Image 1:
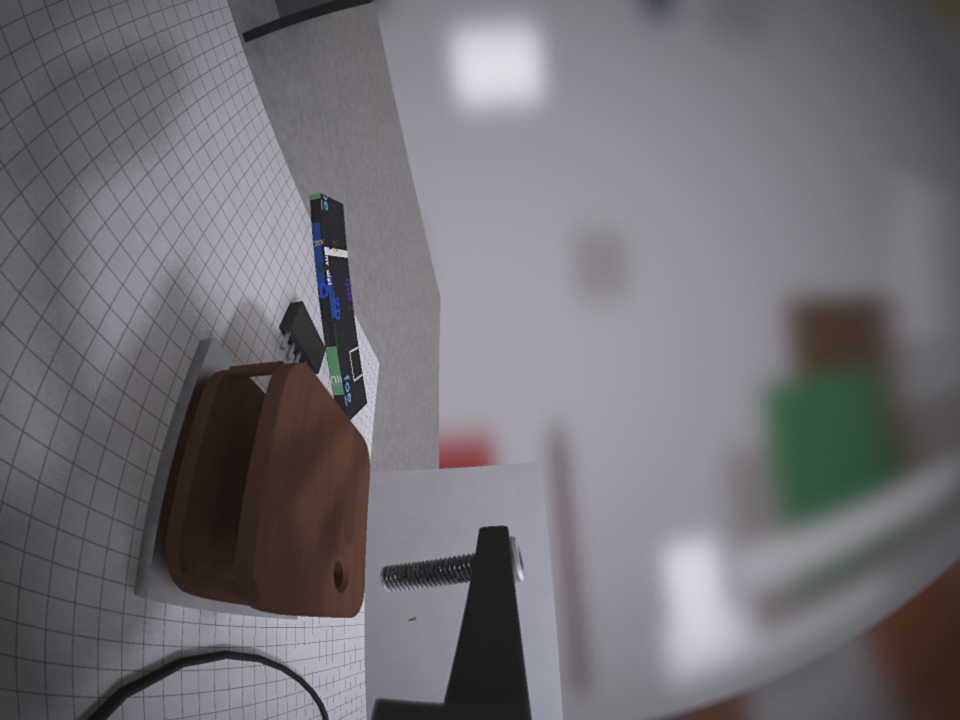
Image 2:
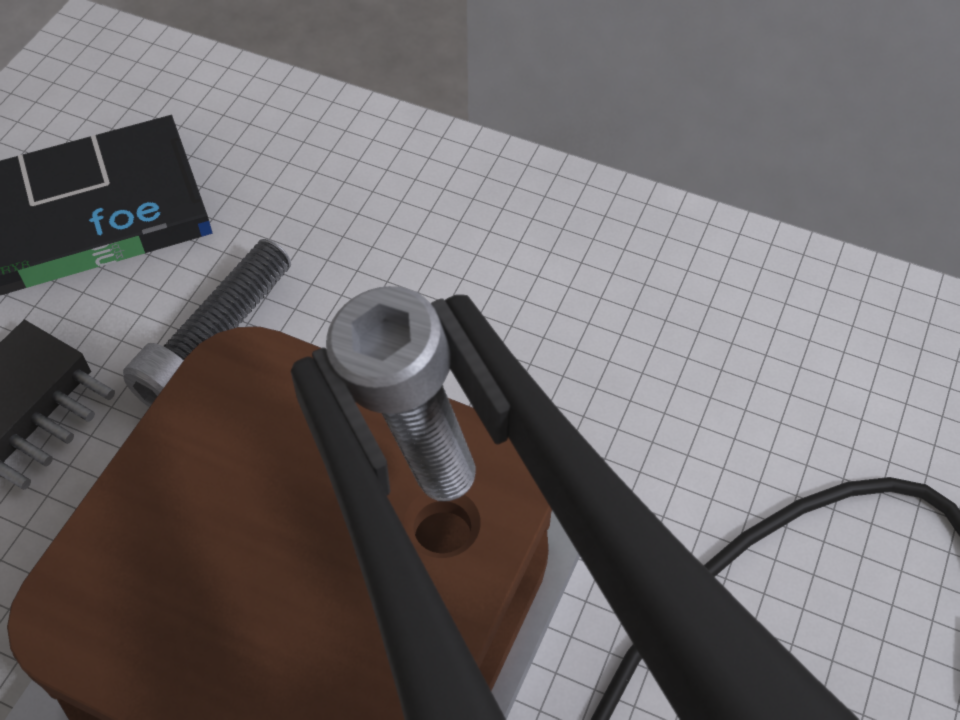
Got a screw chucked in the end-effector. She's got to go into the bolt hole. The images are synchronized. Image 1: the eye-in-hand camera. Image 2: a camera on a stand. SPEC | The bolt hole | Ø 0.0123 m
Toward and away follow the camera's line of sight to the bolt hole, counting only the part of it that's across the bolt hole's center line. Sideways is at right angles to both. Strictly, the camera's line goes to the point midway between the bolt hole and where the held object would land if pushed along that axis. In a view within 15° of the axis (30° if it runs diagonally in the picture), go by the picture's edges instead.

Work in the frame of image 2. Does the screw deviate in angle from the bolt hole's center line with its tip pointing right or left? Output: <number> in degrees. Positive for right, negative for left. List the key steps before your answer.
Tip at x=447, y=474
50 mm back along its center line: x=389, y=351
If it were straight, that would be at x=439, y=328
The difference has a component of 51.2 px left
At about 6.14 px/mm, that's 51.2 / 6.14 = 8.3 mm
Its back end leans asin(8.3 / 50) = 10° that way, so its tip points right
Final answer: 10
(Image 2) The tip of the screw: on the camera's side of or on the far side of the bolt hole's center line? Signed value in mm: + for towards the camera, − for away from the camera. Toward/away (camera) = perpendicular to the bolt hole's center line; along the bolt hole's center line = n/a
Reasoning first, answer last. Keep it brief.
Image 2: tip at x=447, y=474, bolt hole at x=442, y=522
Image 1: tip at x=386, y=579, bolt hole at x=341, y=574
Let g be the gap along the axis, d the offset away from image 2's camera, and s the offset to the right in image 2
s ≈ 1.5 mm
In image 2 it looks 9.4 mm out along the axis: 0.44 g + 0.9 d - 0.01 s = 9.4
In image 1 it looks 18.6 mm out along the axis: 0.92 g + 0.37 d + 0.16 s = 18.6
Solving: g = 19.6 mm, d = 0.9 mm
Final answer: -0.9
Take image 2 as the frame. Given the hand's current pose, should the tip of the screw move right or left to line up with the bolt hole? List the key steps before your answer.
Tip at x=447, y=474, bolt hole at x=442, y=522
Gap along the axis ≈ 19.8 mm
Pushed straight in, it lands at x=449, y=519
Its miss has a component of 7.1 px right
Scale that way ≈ 4.71 px/mm
Offset = 7.1 / 4.71 = 1.5 mm
Final answer: left
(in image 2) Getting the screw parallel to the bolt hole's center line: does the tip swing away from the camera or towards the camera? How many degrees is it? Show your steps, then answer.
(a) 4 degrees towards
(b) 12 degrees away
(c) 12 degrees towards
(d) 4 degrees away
Tip at x=447, y=474
50 mm back along its center line: x=389, y=351
If it were straight, that would be at x=439, y=328
The difference has a component of 16.9 px towards the camera
At about 5.02 px/mm, that's 16.9 / 5.02 = 3.4 mm
Its back end leans asin(3.4 / 50) = 4° that way, so its tip points away from the camera
Final answer: a
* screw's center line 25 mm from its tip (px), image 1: x=443, y=572
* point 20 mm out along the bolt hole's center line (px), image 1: x=386, y=576
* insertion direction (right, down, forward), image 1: [-0.99, 0.09, 0.05]
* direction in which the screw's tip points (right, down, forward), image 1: [-0.96, 0.26, 0.09]
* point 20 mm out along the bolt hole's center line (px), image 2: x=439, y=477
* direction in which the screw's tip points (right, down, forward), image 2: [0.16, 0.48, 0.86]
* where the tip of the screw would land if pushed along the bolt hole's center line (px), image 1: x=342, y=576
